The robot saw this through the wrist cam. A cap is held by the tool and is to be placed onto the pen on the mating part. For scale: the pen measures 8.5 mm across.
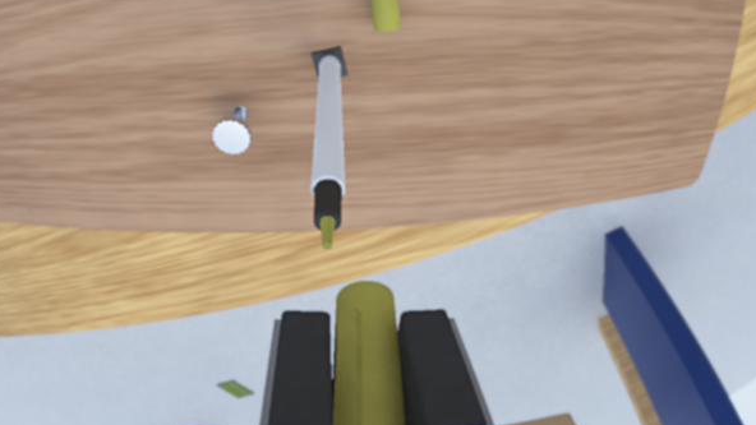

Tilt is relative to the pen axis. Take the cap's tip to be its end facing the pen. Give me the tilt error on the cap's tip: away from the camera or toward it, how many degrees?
Away from the camera, 3°

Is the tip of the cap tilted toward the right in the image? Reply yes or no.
yes

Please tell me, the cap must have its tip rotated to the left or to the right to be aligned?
To the left.

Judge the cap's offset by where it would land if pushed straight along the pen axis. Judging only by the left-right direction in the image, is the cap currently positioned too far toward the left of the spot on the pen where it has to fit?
No

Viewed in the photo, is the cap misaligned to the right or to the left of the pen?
Right

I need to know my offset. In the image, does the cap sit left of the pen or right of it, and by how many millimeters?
Right of it, 9 mm
